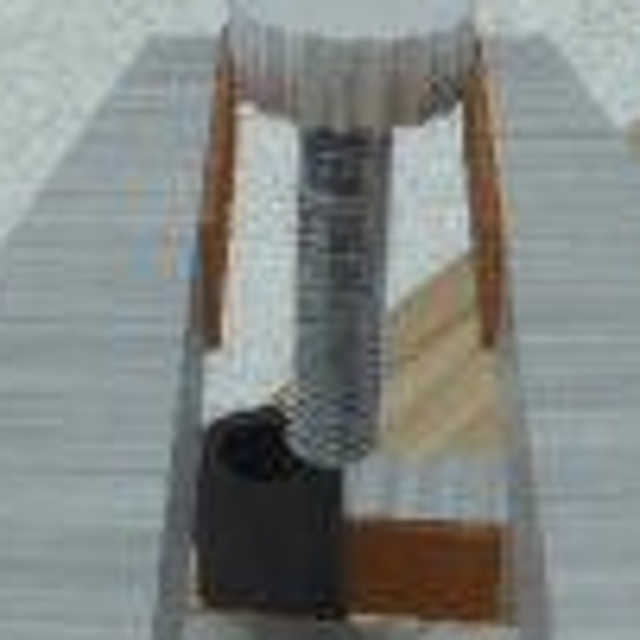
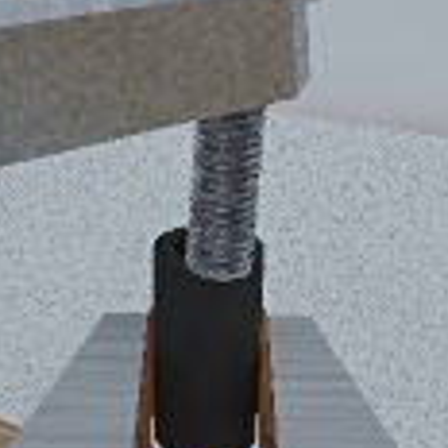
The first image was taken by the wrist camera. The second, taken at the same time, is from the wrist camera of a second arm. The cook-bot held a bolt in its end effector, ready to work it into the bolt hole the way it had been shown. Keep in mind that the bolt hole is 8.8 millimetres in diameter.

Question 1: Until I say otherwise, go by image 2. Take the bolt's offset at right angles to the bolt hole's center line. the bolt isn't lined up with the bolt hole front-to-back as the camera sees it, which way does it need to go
back, away from the camera
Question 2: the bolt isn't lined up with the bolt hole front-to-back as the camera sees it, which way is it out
forward, toward the camera
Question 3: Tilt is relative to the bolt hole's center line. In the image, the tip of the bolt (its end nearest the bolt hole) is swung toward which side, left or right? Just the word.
left
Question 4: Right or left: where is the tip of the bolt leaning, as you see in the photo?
left
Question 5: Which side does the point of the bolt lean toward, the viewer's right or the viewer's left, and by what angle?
The viewer's left, 2.9°
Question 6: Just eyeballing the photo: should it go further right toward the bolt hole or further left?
It should go further left.
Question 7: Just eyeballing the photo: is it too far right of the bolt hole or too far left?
It's too far right.
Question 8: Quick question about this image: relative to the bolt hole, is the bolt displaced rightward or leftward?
It's displaced rightward.
